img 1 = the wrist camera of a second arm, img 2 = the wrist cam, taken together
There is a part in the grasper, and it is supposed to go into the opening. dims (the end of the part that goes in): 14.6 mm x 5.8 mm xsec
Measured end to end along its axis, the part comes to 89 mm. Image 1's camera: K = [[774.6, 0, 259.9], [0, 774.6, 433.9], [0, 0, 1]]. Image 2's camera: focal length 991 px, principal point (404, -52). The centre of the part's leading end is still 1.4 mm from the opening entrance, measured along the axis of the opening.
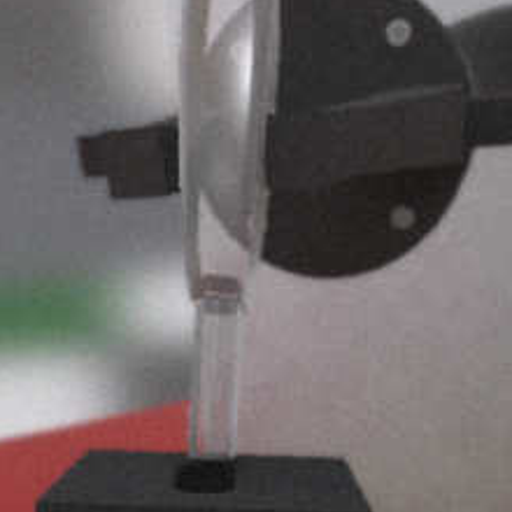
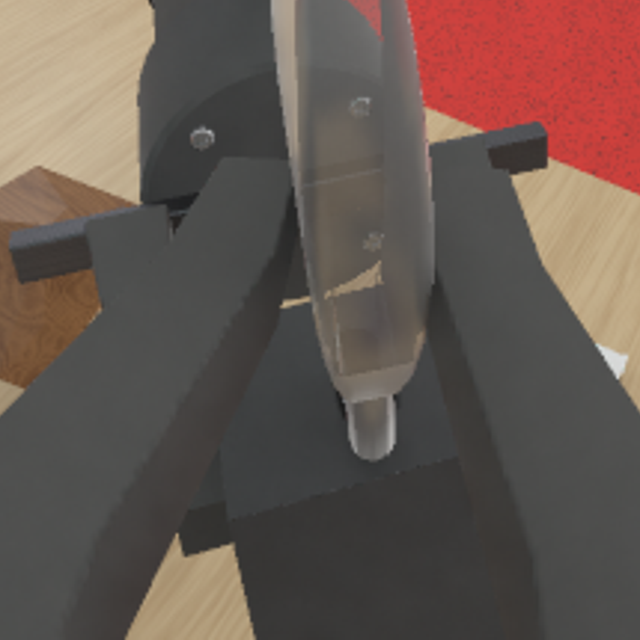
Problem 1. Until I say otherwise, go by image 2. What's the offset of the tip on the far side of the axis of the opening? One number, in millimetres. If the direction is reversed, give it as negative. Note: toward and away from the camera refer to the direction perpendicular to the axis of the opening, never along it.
-6.0

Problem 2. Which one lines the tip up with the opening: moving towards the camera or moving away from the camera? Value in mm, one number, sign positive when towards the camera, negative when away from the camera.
-6.0

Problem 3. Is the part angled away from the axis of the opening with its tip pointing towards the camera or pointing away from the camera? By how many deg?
10.4° away

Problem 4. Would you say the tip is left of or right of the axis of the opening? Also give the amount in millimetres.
0.4 mm right

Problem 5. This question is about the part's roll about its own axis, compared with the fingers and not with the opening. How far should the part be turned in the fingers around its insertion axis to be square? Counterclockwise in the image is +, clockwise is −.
-14.0°

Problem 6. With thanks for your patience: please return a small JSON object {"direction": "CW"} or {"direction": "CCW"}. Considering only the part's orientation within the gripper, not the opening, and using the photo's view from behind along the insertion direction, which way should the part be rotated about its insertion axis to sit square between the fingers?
{"direction": "CW"}

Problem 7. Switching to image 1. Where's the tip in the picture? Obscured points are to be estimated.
(212, 457)

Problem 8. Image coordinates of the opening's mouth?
(205, 476)

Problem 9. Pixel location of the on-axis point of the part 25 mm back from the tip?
(221, 282)

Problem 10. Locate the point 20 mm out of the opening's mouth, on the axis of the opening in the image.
(209, 327)

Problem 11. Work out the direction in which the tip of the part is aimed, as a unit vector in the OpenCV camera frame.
[-0.05, 1.00, 0.01]

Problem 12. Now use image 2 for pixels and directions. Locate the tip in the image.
(367, 407)

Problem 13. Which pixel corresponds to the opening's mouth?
(361, 374)

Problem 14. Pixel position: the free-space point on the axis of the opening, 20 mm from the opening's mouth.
(353, 278)

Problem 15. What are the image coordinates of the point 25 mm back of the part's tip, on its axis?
(360, 314)

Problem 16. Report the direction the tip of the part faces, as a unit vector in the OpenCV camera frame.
[0.01, 0.75, 0.66]

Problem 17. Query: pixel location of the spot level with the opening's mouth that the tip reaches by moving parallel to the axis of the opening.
(367, 413)

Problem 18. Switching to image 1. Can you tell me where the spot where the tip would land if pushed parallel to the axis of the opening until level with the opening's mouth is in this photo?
(212, 466)
